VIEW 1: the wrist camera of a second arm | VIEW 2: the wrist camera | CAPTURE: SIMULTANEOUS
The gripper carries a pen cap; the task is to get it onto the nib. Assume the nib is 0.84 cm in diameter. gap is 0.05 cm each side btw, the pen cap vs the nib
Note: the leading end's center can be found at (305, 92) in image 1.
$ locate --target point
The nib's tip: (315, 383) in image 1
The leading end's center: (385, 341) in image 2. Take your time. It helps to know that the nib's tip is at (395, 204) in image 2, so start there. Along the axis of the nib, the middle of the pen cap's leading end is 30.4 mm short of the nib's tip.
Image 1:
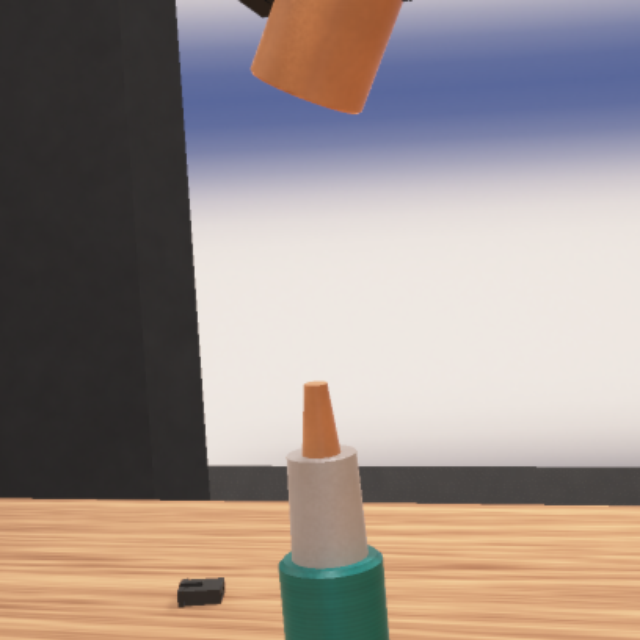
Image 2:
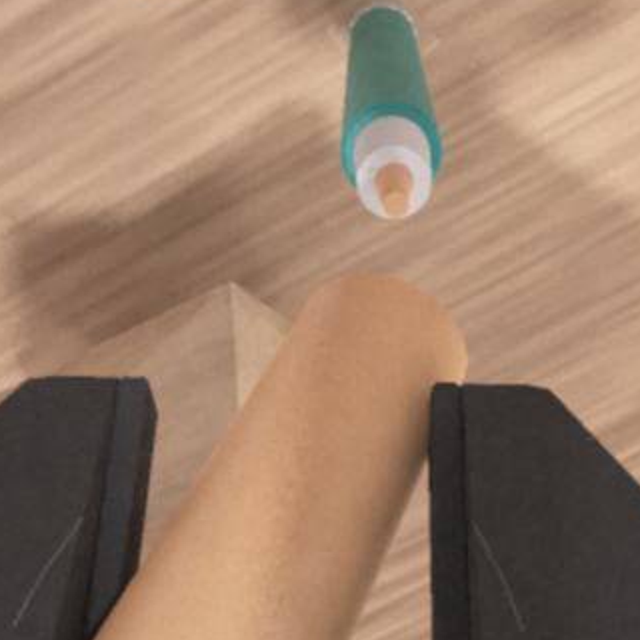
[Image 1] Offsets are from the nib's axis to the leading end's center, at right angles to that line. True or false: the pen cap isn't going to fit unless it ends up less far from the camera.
False

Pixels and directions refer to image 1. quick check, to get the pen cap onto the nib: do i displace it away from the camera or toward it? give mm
away from the camera, 1 mm

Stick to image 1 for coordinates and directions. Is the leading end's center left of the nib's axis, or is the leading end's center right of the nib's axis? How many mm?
1 mm right

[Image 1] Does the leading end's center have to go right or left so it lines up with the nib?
Left

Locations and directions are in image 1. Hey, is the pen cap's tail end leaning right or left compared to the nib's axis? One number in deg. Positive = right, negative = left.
25

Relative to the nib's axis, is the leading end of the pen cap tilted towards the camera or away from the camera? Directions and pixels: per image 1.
Away
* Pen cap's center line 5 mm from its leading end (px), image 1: (322, 45)
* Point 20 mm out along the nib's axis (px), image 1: (299, 195)
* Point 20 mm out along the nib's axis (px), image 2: (401, 279)
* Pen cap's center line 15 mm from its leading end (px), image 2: (305, 493)
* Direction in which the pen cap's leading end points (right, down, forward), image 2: [0.32, -0.63, 0.71]
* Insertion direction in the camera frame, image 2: [-0.02, -0.42, 0.91]
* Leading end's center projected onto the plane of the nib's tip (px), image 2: (380, 212)
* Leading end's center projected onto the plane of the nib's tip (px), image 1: (329, 383)

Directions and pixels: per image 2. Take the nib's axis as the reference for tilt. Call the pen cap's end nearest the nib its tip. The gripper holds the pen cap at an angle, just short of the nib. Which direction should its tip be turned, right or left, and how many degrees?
Left, 21 degrees

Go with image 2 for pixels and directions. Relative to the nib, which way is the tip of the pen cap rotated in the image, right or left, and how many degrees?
Right, 21 degrees
